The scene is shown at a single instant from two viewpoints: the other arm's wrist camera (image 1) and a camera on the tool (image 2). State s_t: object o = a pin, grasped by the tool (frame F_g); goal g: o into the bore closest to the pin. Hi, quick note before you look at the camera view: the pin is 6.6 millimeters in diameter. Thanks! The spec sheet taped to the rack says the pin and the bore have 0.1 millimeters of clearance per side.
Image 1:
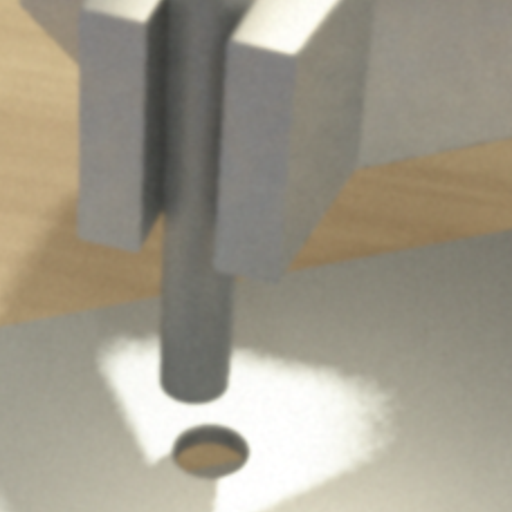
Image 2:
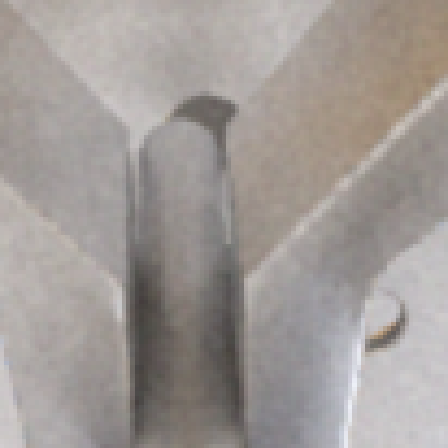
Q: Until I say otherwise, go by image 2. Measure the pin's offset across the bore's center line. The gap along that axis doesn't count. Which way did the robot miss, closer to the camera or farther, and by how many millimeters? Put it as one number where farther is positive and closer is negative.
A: -1.4 mm

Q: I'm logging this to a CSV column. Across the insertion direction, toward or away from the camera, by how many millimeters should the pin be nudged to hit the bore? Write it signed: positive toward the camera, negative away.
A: -1.4

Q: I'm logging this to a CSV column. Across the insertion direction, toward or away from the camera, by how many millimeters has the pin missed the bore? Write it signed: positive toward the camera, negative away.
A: 1.4

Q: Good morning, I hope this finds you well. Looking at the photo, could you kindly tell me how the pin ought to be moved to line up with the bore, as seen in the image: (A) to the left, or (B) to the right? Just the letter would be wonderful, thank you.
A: B
